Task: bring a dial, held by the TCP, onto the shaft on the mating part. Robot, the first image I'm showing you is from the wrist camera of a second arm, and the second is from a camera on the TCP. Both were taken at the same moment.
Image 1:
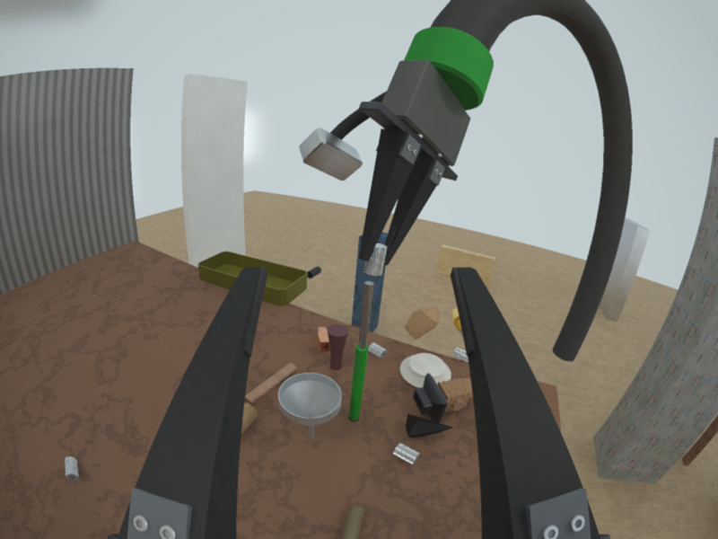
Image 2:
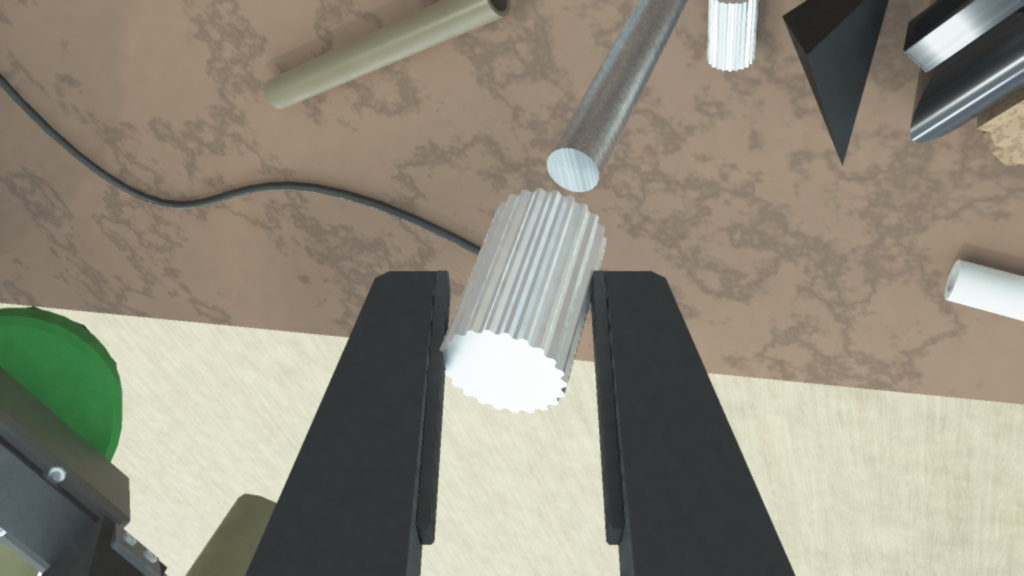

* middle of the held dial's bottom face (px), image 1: [372, 272]
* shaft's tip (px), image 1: [369, 283]
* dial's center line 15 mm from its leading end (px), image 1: [376, 254]
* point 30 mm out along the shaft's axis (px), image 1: [373, 248]
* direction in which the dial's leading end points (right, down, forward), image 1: [-0.16, 0.93, 0.32]
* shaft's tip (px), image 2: [572, 170]
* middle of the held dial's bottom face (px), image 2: [549, 232]
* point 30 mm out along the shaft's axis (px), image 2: [483, 337]
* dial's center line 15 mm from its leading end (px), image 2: [519, 321]
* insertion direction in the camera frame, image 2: [0.37, -0.69, 0.62]
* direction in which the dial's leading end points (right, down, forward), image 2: [0.26, -0.72, 0.64]
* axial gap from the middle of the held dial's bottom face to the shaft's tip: 10 mm
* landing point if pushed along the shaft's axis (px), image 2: [575, 182]
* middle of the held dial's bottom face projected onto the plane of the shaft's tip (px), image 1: [371, 283]

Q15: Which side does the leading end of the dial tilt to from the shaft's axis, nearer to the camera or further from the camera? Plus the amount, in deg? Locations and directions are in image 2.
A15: 2° further

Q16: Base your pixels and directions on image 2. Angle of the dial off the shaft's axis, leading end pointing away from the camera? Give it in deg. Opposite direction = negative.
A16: 2

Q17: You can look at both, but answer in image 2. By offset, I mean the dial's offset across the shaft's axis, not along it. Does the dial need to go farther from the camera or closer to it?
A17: Closer to the camera, by 2 mm.

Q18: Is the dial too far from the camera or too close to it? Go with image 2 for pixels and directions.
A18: Too far from the camera, by 2 mm.

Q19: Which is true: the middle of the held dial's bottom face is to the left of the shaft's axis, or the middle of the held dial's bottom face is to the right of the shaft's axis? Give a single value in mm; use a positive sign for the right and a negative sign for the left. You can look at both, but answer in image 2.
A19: 1

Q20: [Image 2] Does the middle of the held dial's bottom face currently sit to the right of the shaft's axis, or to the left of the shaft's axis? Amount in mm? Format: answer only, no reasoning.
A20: 1 mm right

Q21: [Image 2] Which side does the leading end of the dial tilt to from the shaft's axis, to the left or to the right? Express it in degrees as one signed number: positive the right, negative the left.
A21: -6
